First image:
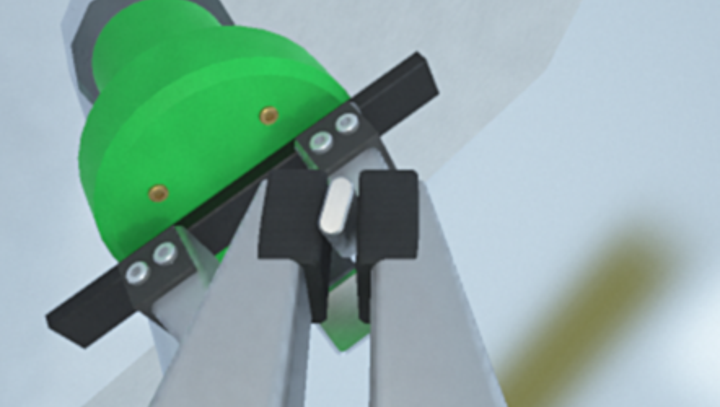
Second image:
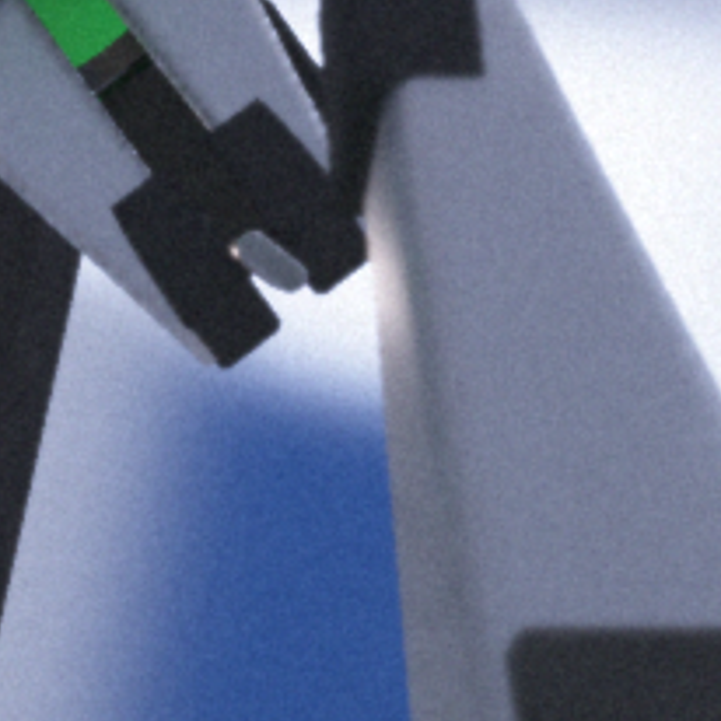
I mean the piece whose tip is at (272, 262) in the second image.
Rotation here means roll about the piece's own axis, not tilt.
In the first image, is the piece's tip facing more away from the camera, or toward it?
Away
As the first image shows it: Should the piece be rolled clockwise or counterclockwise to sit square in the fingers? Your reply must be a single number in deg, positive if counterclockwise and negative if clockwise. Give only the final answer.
15
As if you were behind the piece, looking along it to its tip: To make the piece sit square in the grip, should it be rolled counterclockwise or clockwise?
Counterclockwise
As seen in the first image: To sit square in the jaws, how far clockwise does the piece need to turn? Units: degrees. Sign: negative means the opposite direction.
-15
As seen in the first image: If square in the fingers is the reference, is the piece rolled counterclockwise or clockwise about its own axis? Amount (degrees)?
Clockwise, 15 degrees
